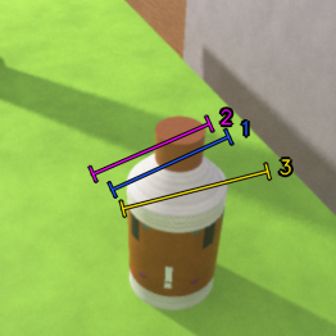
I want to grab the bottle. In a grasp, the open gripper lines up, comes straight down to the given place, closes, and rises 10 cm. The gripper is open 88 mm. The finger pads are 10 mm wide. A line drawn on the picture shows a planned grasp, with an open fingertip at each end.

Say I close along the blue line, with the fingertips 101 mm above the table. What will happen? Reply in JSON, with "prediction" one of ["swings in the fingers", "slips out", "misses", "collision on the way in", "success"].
{"prediction": "success"}
